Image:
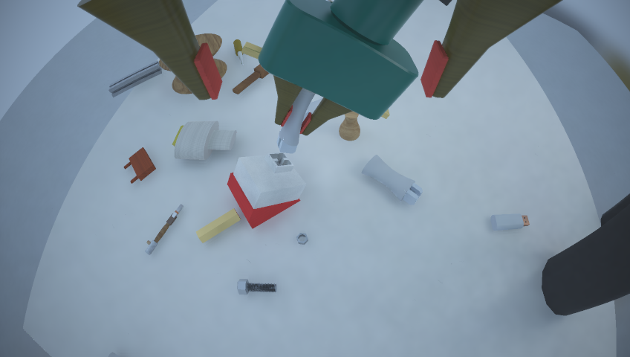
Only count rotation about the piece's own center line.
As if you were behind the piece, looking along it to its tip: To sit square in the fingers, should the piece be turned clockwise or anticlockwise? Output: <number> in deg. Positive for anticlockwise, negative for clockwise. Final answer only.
-13
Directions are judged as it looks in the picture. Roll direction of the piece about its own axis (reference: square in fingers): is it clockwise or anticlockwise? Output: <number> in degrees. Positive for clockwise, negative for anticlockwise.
-13
